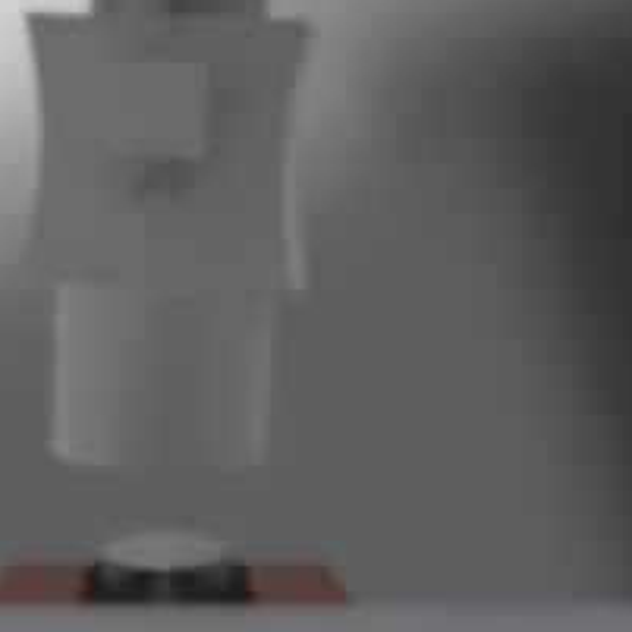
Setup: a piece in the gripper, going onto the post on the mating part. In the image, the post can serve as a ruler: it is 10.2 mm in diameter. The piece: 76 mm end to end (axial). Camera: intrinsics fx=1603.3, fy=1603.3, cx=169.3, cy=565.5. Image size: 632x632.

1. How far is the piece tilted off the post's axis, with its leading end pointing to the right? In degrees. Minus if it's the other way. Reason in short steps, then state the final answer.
Leading end at [159, 455]
30 mm back along its center line: [175, 62]
If it were straight, that would be at [152, 61]
The difference has a component of 23.2 px to the right
At about 13.37 px/mm, that's 23.2 / 13.37 = 1.7 mm
Its rear end leans asin(1.7 / 30) = 3° that way, so its leading end points to the left
Answer: -3
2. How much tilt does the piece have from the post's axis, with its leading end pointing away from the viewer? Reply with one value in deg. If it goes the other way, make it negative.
-2
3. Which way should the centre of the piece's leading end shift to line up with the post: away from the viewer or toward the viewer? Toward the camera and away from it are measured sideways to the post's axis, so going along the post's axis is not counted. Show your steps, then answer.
Leading end at [159, 455], post at [165, 550]
Gap along the axis ≈ 7.2 mm
Pushed straight on, it lands at [160, 541]
Its miss has a component of 8.3 px away from the viewer
Scale that way ≈ 3.43 px/mm
Offset = 8.3 / 3.43 = 2.4 mm
Answer: toward
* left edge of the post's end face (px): [102, 551]
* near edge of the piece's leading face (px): [159, 476]
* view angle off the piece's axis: 79 degrees
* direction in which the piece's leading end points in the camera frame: [-0.04, 0.97, 0.25]
